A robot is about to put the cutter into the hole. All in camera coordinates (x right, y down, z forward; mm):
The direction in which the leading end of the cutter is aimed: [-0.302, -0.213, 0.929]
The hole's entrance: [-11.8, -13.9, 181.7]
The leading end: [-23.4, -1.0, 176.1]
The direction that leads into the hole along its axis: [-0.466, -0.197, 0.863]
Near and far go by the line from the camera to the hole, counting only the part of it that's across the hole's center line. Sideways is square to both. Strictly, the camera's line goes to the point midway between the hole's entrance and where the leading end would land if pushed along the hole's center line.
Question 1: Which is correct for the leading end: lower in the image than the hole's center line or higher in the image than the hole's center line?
lower
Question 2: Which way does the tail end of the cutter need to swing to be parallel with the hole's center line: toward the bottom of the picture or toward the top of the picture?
up
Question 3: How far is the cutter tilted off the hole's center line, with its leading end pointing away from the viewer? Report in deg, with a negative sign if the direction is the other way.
9
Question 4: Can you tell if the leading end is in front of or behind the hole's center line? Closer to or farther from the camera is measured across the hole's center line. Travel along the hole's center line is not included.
in front
